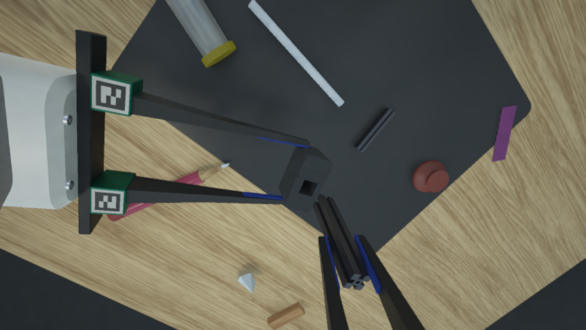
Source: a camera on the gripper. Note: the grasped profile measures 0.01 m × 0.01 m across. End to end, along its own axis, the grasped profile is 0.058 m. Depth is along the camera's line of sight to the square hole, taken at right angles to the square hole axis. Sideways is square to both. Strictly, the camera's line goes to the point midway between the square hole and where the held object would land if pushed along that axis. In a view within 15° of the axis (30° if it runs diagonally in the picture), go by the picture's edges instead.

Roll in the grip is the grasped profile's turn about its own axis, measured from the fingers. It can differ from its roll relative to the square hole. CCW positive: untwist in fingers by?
+27°
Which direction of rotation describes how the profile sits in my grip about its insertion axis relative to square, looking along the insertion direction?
Clockwise
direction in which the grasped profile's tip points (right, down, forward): [-0.16, -0.51, 0.85]
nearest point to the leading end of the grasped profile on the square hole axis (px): [313, 196]
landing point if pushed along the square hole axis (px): [316, 192]
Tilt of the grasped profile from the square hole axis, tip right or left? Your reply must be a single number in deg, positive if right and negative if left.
6
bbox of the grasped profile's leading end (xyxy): [312, 193, 332, 209]
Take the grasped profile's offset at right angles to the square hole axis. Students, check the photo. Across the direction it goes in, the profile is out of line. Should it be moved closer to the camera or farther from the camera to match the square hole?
Closer
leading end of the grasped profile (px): [322, 201]
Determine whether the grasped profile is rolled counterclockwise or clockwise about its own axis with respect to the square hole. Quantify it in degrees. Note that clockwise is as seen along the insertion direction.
clockwise, 1°
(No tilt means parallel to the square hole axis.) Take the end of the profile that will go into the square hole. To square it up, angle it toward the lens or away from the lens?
Away from the lens
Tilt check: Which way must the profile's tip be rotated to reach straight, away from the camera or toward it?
The tip must be rotated 4° away from the camera.
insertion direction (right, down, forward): [-0.22, -0.40, 0.89]
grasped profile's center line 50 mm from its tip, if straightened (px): [358, 256]
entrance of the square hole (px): [308, 188]
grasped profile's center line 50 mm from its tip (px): [350, 266]
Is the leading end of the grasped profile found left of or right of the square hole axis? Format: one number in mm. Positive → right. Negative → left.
3.4
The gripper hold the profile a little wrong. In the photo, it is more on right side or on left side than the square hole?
Right side
